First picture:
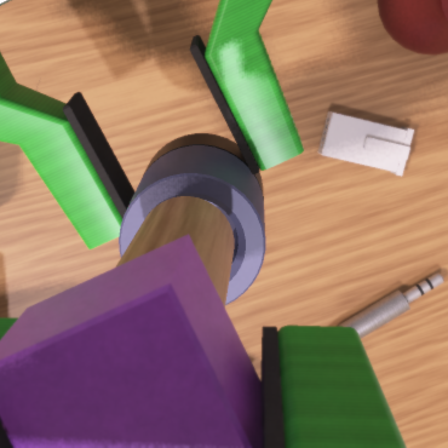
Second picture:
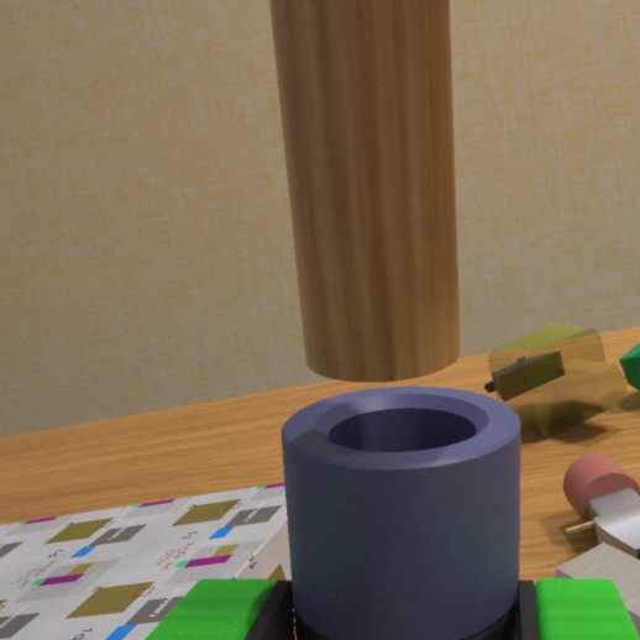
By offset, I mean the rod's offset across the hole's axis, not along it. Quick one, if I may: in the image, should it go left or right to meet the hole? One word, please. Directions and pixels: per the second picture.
right
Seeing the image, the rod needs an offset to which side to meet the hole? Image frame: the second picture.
The right
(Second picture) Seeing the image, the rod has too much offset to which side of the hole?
The left
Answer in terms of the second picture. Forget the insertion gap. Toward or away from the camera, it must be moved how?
Away from the camera
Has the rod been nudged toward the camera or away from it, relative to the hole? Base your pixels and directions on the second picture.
Toward it
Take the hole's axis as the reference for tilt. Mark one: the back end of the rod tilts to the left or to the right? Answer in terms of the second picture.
left
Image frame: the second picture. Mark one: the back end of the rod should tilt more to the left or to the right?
right
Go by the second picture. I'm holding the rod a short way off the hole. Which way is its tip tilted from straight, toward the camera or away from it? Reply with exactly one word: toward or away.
away
